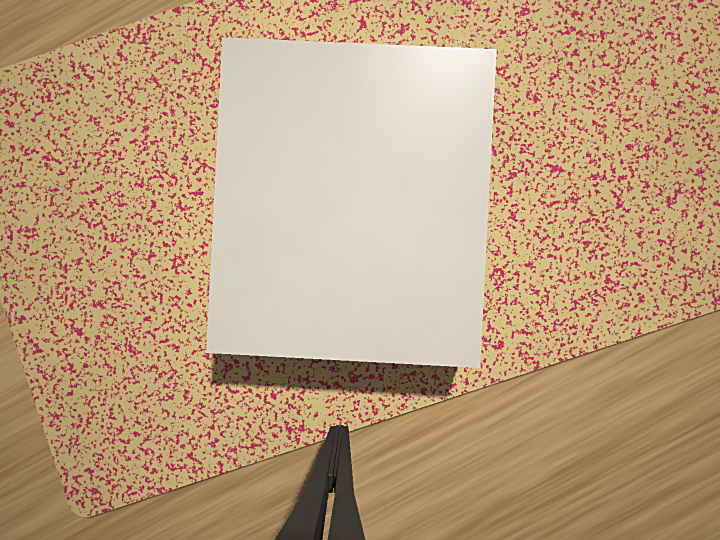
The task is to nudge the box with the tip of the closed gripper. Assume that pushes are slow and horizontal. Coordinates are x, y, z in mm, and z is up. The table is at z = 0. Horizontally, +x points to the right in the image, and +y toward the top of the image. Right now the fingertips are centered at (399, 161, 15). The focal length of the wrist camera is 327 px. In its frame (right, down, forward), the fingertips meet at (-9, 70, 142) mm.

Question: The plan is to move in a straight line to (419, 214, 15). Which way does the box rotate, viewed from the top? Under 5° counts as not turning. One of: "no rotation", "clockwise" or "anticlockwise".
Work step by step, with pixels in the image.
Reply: The push goes from (339, 432) to (385, 309).
In the image, it goes mostly up.
The center of mass is at (351, 207).
The push's line passes right of the center of mass.
Pushing up, right of the center of mass, turns it counterclockwise.
Answer: anticlockwise

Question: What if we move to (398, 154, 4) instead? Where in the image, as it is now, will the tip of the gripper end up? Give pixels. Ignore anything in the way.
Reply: (339, 435)

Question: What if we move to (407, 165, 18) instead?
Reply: (358, 426)
